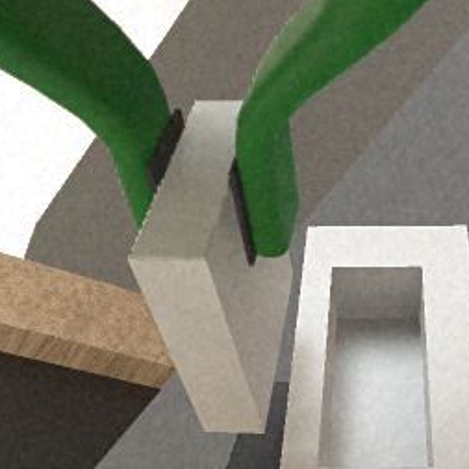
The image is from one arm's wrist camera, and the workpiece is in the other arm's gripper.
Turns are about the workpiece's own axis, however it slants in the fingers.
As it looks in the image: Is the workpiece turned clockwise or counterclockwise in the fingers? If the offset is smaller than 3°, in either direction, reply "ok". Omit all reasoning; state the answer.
ok
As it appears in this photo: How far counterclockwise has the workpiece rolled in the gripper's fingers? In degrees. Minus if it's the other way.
2
